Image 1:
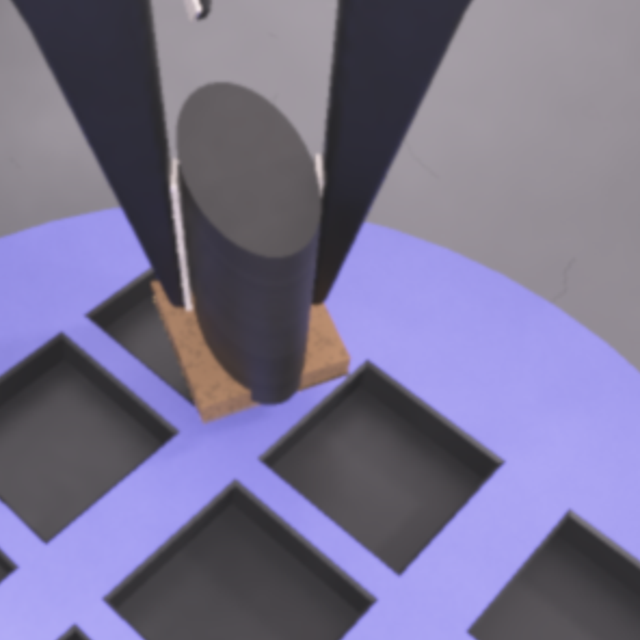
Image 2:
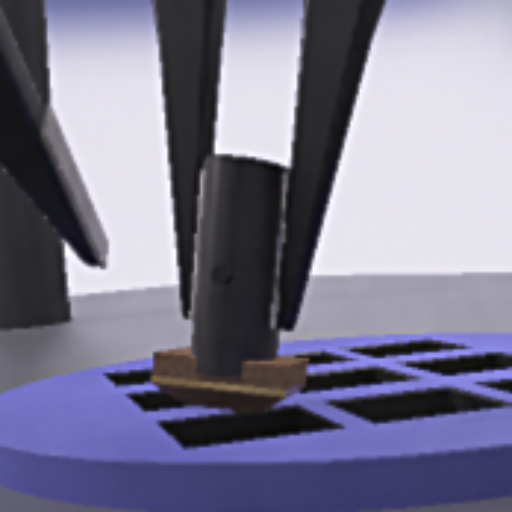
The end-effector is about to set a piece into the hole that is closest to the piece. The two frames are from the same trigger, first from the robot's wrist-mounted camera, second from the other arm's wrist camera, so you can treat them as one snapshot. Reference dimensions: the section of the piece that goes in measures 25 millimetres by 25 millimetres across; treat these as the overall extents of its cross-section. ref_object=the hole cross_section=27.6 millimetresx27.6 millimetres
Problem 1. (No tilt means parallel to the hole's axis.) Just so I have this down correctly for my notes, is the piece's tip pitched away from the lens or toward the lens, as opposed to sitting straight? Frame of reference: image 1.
Away
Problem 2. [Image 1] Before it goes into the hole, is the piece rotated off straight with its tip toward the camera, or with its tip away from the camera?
It's rotated with its tip away from the camera.
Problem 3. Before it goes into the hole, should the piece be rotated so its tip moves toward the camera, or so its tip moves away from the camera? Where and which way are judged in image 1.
It should be rotated so its tip moves toward the camera.
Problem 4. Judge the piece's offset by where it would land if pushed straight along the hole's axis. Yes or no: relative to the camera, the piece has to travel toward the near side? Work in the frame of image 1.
No
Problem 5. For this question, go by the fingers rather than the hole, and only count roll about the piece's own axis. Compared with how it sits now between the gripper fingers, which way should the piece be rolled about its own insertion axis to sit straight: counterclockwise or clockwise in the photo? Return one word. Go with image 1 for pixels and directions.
clockwise
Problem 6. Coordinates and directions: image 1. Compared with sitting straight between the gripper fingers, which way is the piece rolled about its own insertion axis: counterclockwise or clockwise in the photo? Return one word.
counterclockwise
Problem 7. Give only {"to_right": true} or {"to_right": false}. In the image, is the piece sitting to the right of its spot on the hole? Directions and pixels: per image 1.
{"to_right": true}
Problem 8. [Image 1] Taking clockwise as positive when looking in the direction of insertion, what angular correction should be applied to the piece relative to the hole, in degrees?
-27°
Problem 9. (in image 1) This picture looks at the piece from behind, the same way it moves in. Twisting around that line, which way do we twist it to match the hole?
Counterclockwise.
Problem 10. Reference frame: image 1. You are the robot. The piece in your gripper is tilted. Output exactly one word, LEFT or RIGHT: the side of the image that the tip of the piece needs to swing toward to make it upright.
LEFT
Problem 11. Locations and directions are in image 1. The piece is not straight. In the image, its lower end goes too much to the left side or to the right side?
right
